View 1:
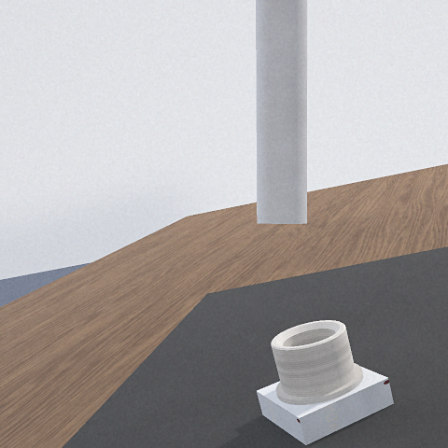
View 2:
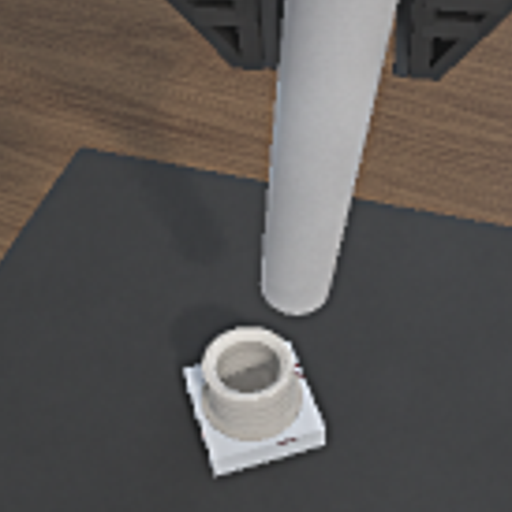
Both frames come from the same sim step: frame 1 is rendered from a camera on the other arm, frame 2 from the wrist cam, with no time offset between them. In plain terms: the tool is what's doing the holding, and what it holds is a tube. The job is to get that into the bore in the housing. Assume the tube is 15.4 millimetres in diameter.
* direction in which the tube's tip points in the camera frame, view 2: [-0.10, 0.54, 0.84]
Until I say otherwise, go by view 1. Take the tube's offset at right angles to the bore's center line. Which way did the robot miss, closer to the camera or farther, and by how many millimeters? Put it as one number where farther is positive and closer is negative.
+13.0 mm
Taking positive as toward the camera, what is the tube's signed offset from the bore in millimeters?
-13.0 mm
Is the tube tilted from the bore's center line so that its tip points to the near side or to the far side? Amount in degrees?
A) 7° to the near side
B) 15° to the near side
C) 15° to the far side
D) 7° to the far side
A
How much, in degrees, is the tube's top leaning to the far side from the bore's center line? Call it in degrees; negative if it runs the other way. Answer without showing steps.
7
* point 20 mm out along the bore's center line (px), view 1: [292, 270]
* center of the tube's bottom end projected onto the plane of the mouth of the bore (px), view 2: [298, 366]
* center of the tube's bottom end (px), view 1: [282, 223]
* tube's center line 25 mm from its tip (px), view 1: [281, 141]
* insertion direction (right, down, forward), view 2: [0.00, 0.73, 0.68]
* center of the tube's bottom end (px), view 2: [295, 283]
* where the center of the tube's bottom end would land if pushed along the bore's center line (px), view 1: [305, 321]
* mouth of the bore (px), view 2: [247, 362]
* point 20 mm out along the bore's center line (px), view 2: [241, 313]
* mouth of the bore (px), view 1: [307, 333]
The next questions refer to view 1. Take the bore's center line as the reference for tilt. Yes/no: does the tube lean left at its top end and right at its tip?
no
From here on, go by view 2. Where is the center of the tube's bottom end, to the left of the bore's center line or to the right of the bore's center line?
right
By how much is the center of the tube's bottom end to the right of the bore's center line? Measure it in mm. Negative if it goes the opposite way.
12.7
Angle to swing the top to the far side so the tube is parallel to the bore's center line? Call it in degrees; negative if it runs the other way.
15
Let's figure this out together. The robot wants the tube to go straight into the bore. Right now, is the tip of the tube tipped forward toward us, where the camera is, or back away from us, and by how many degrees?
Back away from us, 15 degrees.
